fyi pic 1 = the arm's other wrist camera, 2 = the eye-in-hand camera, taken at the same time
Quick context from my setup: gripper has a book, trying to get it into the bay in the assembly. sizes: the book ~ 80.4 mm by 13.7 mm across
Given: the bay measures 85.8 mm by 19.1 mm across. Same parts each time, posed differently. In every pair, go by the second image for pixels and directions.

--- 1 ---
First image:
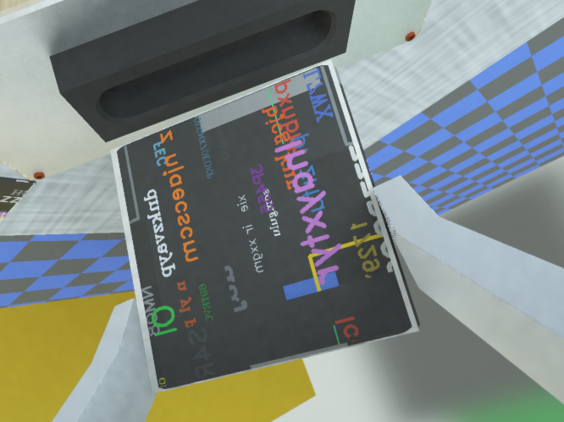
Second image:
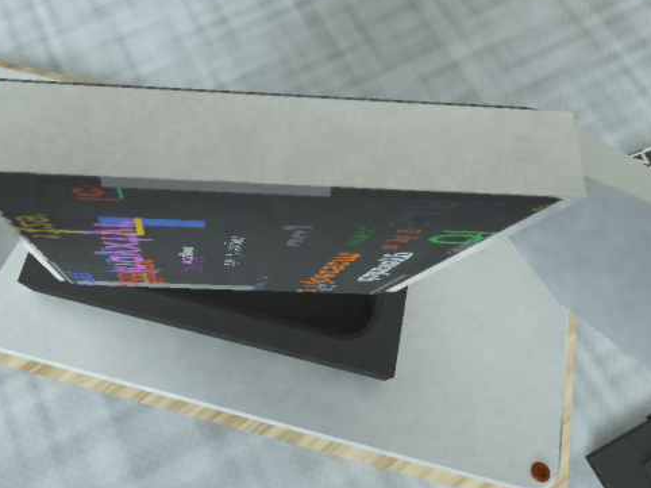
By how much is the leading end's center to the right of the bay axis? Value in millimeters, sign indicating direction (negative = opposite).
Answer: 4.1
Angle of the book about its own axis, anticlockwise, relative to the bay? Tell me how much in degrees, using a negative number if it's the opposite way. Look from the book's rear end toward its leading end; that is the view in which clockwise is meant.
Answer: 12.8
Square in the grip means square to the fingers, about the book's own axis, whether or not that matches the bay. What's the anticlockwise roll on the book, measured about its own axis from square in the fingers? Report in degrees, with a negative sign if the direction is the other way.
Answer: -2.7
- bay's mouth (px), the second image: [216, 264]
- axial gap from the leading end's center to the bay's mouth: 18.1 mm

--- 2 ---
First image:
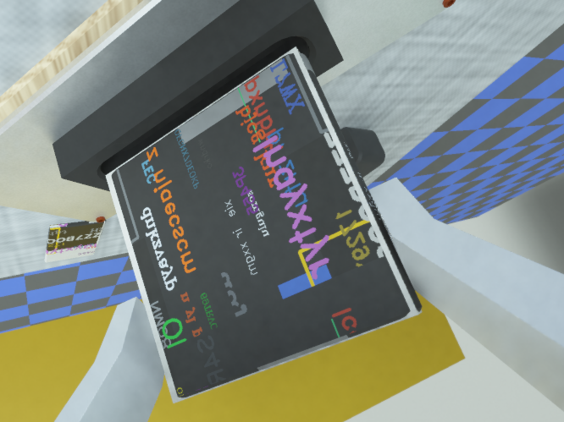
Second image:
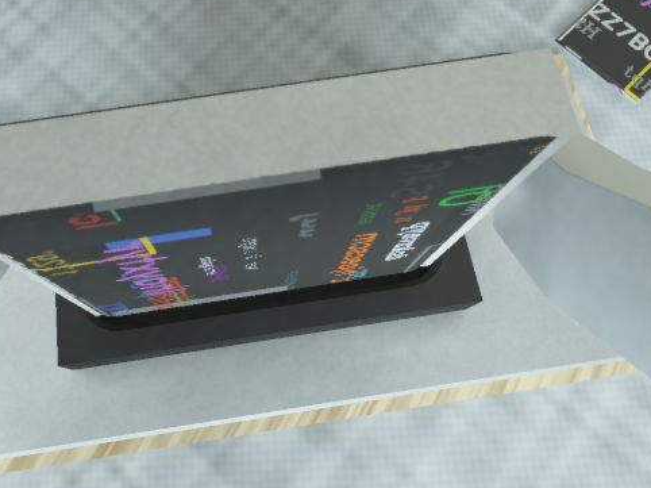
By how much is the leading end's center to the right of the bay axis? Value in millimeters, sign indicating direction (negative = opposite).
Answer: -0.8
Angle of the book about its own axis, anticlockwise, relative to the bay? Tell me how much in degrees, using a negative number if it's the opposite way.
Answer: 0.0
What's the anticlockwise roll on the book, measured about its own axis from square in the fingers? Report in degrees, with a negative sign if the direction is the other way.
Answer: 6.8
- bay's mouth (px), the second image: [261, 262]
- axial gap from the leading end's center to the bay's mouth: 2.2 mm

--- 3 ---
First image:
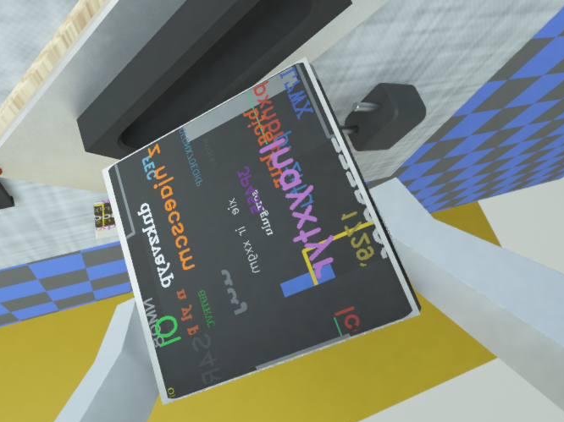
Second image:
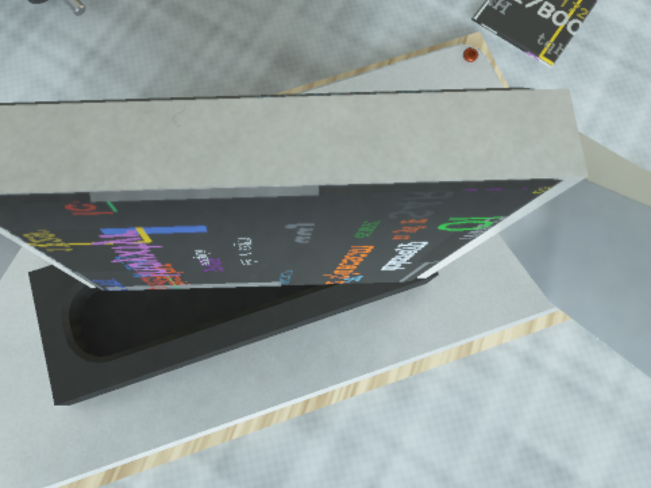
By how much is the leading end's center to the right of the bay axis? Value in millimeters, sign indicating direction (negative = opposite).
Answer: 6.1
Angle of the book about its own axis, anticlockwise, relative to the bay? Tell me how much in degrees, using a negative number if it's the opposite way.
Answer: -16.4
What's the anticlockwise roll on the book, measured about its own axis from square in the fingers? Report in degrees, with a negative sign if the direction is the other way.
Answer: 0.0
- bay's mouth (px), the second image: [232, 273]
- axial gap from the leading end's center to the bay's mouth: 12.8 mm

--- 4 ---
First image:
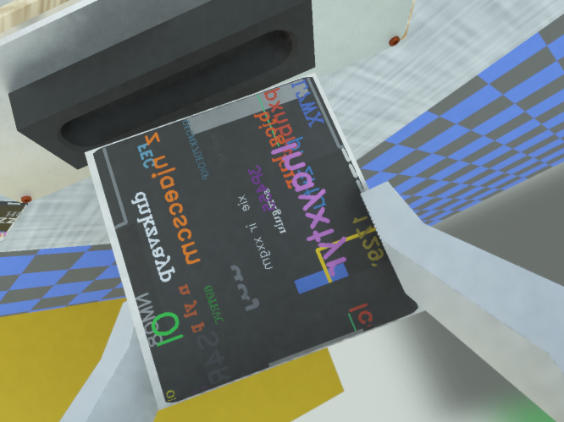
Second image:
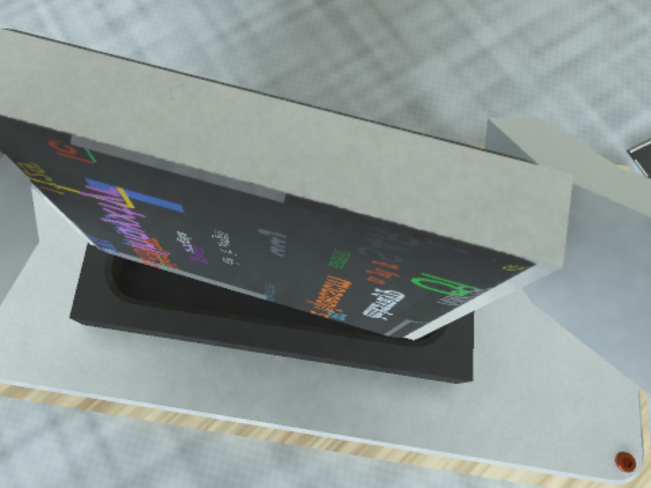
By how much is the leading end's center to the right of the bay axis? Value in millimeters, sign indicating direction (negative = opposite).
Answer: -6.0
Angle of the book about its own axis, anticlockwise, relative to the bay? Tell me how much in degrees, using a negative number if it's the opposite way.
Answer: -7.8
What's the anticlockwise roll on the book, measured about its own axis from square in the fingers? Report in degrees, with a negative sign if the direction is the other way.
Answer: -18.0
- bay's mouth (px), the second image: [275, 280]
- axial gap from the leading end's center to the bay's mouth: 12.9 mm

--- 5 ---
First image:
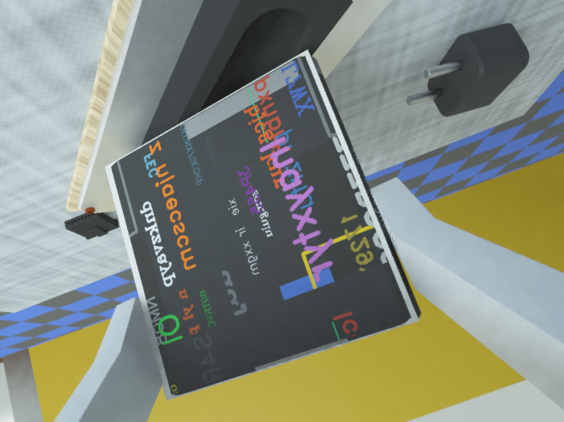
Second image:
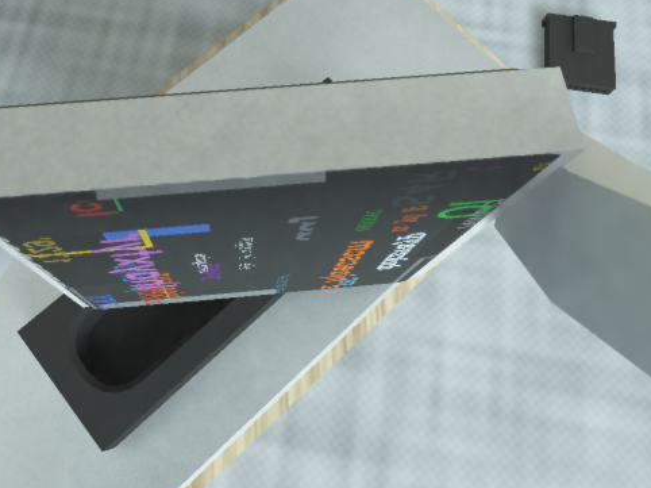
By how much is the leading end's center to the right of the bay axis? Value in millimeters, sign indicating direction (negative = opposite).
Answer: 5.4
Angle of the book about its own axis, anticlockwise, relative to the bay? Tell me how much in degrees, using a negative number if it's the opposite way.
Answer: -35.9
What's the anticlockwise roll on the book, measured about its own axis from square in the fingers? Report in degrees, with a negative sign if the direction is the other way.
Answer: 3.6
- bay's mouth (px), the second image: [226, 245]
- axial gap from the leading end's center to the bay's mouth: 1.5 mm

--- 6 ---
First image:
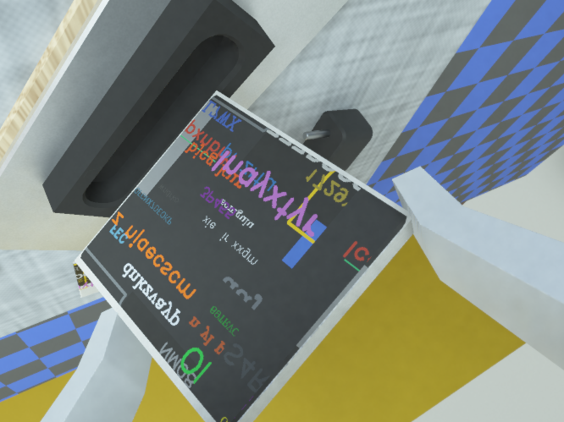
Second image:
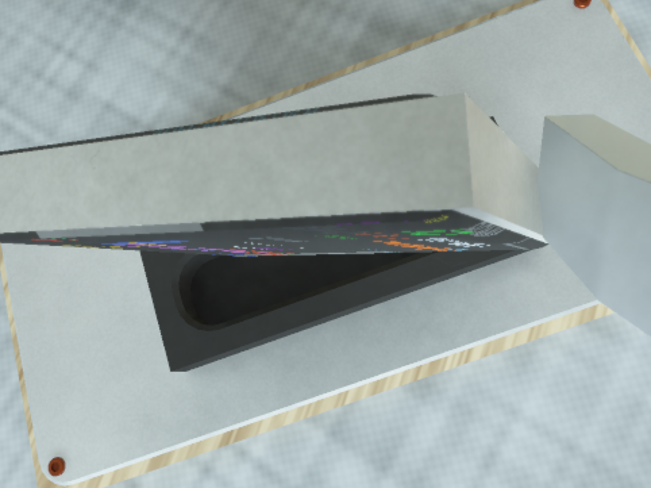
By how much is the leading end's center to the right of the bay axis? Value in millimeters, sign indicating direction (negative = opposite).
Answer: 9.8
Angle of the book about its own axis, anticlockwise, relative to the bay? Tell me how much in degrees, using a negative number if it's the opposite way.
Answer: -20.2
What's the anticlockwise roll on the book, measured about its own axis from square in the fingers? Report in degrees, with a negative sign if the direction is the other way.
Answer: -1.8
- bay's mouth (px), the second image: [334, 241]
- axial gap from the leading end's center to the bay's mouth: 15.4 mm
